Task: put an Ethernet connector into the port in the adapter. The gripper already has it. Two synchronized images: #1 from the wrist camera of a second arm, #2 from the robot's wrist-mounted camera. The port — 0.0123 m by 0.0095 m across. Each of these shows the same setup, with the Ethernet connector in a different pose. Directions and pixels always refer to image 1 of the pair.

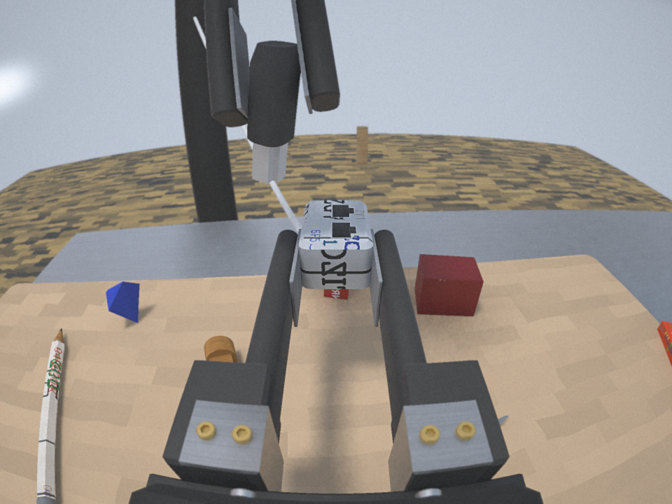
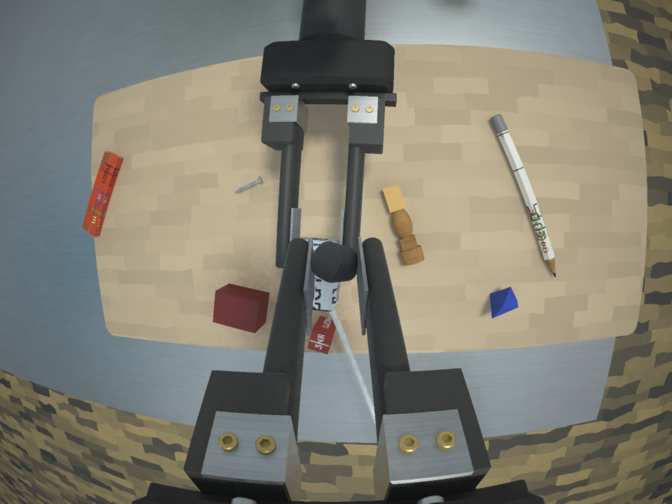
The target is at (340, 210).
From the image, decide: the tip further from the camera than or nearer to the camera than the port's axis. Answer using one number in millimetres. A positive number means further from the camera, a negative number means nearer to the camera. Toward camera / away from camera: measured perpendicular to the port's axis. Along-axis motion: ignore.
-18.5

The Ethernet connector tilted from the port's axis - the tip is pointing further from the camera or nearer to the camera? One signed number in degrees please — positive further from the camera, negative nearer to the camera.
10

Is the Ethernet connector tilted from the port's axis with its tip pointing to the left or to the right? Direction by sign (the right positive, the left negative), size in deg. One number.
-7

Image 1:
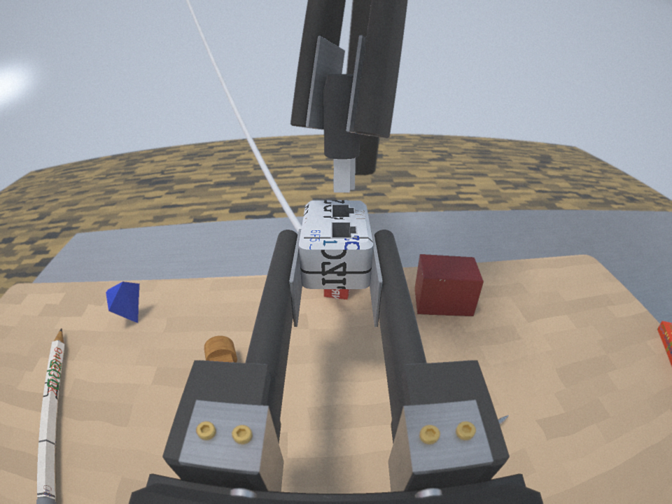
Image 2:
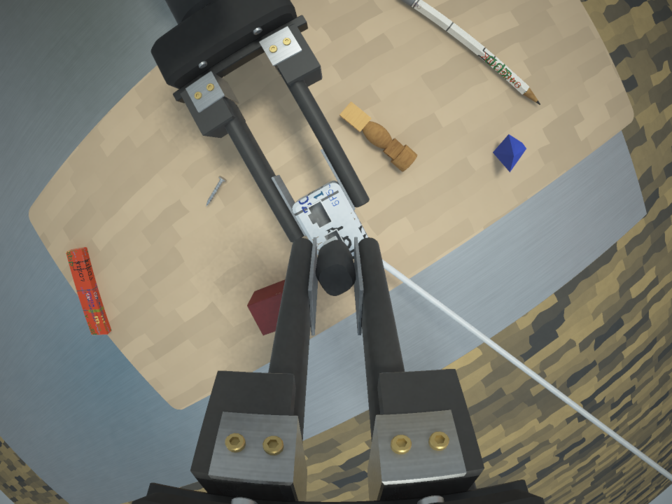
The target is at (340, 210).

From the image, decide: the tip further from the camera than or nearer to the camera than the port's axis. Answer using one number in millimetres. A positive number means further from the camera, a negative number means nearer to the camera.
0.0

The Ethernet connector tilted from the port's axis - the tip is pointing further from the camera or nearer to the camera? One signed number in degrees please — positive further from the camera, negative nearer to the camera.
0

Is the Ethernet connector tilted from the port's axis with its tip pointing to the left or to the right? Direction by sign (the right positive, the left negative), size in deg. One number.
0

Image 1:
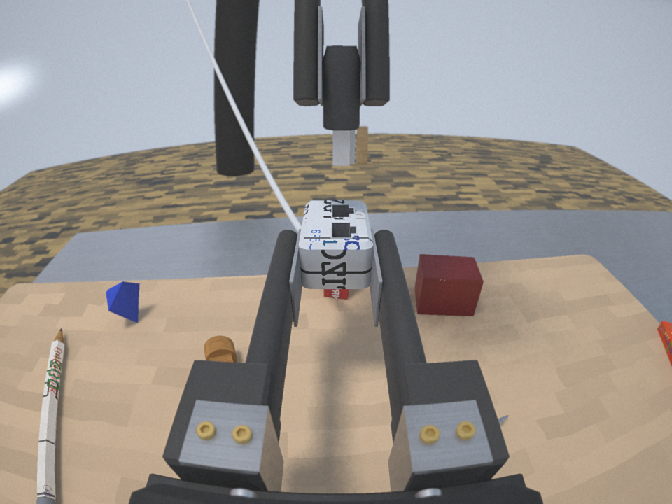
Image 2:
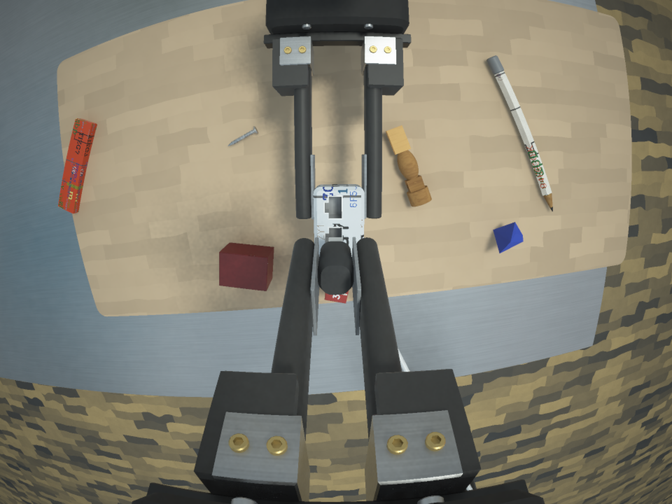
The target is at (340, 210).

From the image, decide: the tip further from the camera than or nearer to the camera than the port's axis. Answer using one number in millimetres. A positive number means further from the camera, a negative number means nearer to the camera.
0.0

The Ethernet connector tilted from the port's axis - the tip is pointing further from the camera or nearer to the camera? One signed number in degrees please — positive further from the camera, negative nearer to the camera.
0

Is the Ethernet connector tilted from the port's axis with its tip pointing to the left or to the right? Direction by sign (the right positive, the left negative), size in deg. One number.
0

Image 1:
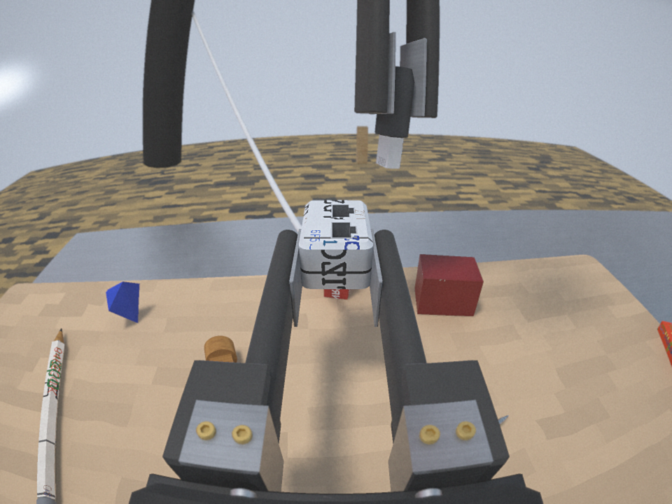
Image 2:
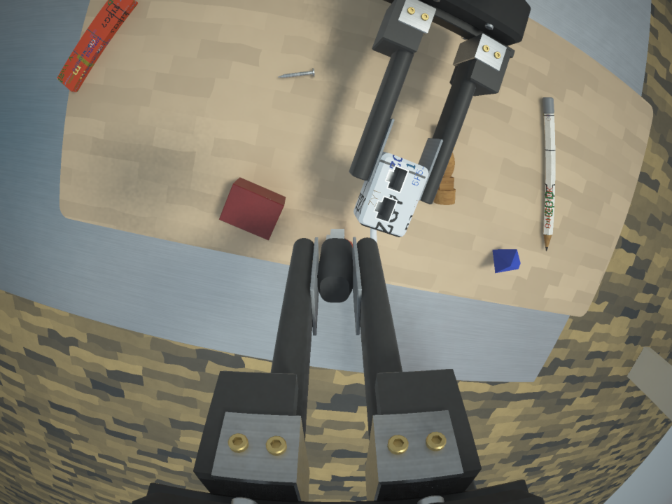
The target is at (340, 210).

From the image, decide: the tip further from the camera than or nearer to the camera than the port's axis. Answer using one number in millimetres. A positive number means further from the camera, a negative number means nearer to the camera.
22.2

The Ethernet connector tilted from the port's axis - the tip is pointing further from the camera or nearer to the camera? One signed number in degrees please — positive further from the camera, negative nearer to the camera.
-9

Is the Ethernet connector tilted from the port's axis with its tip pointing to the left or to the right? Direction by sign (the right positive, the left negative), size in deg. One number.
-4

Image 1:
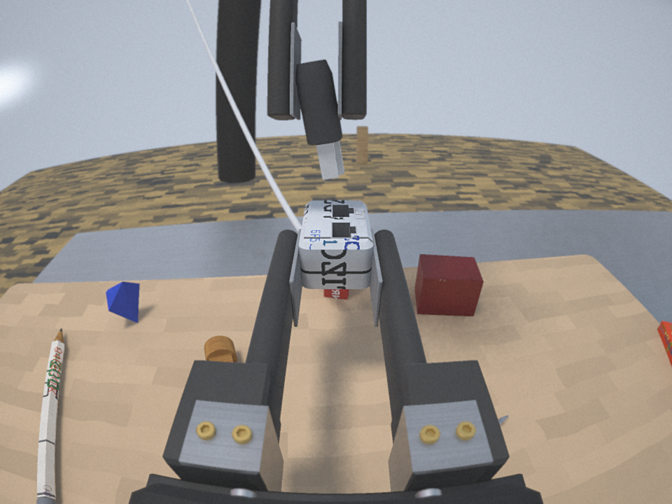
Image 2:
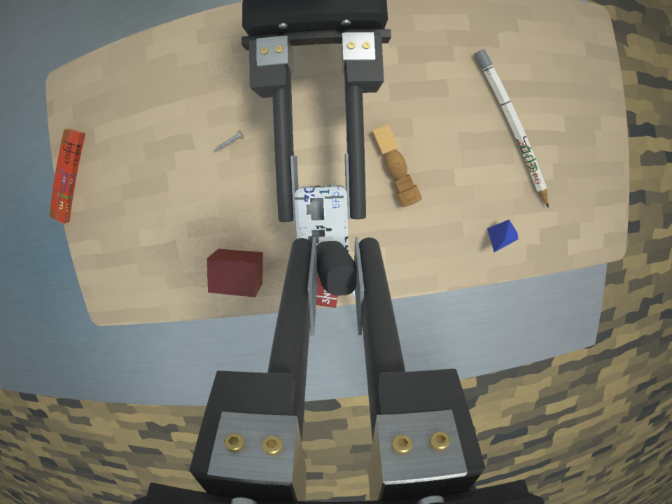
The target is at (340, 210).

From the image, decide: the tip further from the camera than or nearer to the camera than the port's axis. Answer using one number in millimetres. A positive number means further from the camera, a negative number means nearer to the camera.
0.0

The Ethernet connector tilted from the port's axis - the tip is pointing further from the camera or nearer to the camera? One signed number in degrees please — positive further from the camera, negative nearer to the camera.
-2

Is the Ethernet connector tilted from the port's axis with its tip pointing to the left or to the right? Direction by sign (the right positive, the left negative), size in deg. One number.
9
